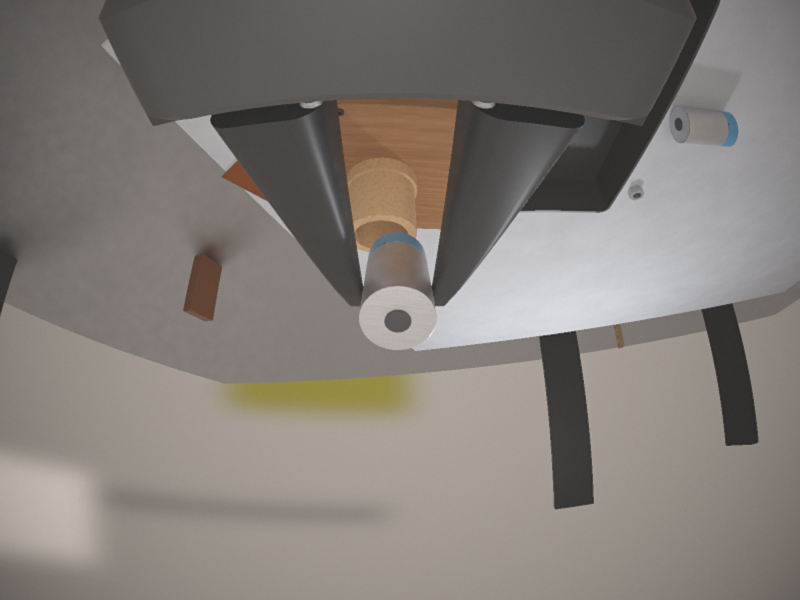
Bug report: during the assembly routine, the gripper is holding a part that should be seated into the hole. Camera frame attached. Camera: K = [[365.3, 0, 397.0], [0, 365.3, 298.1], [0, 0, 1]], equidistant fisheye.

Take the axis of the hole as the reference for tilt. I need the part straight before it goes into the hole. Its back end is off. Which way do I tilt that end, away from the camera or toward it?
Away from the camera.
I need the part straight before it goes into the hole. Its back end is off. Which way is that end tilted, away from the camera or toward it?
Toward the camera.
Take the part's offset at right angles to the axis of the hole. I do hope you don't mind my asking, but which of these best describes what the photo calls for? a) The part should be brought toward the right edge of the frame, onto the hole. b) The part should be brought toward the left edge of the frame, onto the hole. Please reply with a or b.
b
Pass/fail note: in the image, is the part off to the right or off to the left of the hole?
Off to the right
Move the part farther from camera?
Yes
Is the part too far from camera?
No
